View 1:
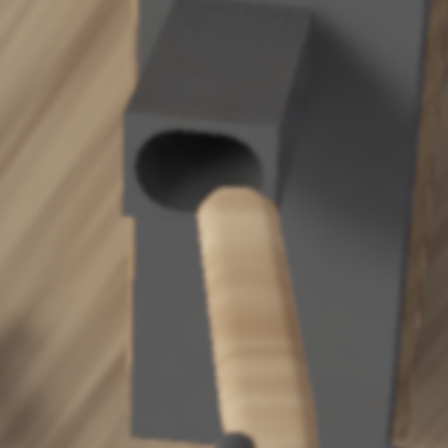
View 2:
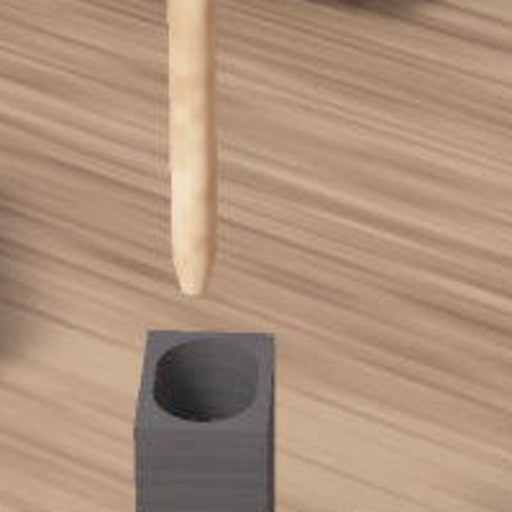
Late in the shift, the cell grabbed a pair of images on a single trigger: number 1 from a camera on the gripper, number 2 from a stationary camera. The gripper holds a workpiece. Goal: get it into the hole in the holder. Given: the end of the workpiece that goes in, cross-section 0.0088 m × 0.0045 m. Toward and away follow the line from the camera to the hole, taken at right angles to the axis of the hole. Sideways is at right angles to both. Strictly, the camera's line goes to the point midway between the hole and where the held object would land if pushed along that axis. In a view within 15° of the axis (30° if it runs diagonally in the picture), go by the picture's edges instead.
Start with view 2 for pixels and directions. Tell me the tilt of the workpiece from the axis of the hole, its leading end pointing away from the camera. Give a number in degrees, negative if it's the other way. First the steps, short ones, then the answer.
If it were straight, the workpiece would be seen about 57° from end-on
It's seen about 69° from end-on
Its tail end leans 69 - 57 = 12° away from the camera, so its leading end points toward the camera
=> -12

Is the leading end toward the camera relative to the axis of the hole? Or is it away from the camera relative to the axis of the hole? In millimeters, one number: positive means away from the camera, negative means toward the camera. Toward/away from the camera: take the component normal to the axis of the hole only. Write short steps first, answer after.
View 2: leading end at (195, 285), hole at (206, 379)
View 1: leading end at (235, 199), hole at (199, 172)
Let g be the gap along the axis, d the offset away from view 2's camera, and s the offset to the right in view 2
s ≈ -0.9 mm
In view 2 it looks 10.1 mm out along the axis: 0.82 g + 0.58 d = 10.1
In view 1 it looks 4.9 mm across the axis (right is positive): 0.94 d + 0.34 s = 4.9
Solving: g = 8.4 mm, d = 5.5 mm
=> +5.5
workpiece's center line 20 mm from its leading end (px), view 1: (248, 284)
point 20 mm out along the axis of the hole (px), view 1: (170, 253)
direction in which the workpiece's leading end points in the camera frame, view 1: [-0.21, -0.46, 0.86]
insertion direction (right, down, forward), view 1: [0.00, -0.47, 0.88]
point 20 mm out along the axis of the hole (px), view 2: (204, 220)
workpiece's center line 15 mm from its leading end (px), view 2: (194, 151)
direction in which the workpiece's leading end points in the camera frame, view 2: [0.00, 0.92, 0.39]
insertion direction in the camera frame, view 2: [-0.01, 0.82, 0.58]
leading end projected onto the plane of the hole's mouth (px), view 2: (196, 350)
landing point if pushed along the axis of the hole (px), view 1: (245, 167)

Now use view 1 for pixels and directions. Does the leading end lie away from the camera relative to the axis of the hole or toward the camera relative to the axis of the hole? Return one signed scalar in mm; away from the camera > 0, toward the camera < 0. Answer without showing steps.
-2.7

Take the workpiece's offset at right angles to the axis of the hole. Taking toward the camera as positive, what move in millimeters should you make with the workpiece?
-2.7 mm

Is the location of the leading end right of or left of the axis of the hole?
right

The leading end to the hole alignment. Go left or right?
left
